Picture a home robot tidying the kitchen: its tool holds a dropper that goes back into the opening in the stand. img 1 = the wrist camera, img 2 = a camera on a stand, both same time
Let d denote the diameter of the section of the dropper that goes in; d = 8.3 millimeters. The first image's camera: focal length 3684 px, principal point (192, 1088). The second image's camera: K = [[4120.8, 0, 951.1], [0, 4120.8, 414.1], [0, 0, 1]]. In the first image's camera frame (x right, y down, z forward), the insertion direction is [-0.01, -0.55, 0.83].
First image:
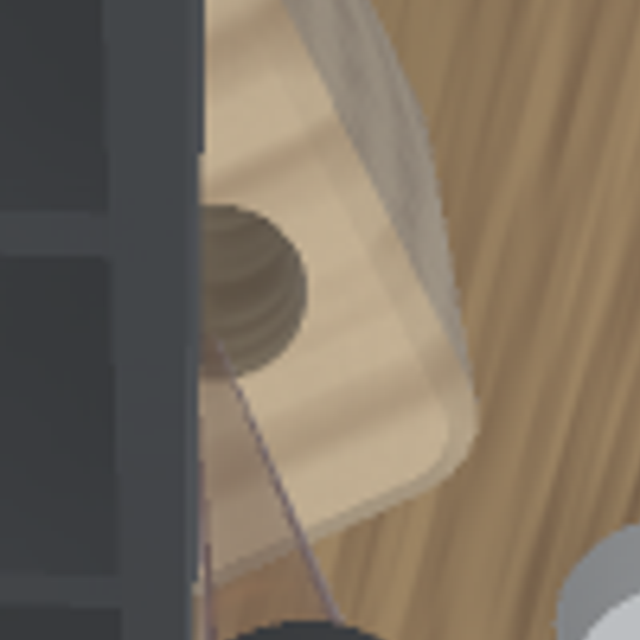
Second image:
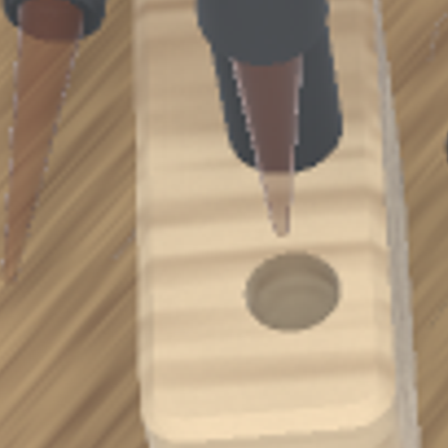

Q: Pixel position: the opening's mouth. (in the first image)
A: (215, 293)
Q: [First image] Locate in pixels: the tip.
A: (206, 348)
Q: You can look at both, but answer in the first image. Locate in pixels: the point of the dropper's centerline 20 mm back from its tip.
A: (245, 515)
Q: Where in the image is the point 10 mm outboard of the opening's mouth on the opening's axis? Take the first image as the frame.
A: (217, 360)
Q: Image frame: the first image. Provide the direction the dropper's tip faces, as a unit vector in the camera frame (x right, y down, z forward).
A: [-0.09, -0.59, 0.80]
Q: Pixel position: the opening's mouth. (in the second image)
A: (292, 291)
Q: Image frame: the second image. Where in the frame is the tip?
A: (281, 230)
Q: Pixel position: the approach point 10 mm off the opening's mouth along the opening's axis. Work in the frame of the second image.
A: (283, 240)
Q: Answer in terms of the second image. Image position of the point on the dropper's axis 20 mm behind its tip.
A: (273, 133)
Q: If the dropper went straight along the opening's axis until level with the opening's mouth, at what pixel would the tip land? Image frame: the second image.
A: (291, 284)
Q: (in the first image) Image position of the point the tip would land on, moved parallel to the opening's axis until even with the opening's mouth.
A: (205, 279)
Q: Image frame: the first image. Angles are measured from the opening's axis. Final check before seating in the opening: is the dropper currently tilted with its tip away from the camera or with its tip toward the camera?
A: It is tilted with its tip 2.9° toward the camera.
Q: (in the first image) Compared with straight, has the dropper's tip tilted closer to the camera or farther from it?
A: Closer to the camera.
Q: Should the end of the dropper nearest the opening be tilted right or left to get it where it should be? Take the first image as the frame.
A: right
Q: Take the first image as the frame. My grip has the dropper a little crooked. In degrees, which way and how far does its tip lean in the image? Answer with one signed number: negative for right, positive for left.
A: 5.0°
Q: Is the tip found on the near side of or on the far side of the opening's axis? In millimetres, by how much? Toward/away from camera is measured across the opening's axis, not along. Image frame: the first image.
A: 0.9 mm to the near side
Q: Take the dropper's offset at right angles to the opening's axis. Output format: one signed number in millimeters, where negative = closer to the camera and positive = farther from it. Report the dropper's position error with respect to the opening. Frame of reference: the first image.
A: -0.9
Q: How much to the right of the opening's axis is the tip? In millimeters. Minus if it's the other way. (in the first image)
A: -0.6
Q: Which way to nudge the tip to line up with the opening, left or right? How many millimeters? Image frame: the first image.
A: 0.6 mm right
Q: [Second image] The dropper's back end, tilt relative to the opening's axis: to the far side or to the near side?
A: near side
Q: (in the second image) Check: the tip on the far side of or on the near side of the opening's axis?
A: far side
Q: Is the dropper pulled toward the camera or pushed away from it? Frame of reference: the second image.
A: pushed
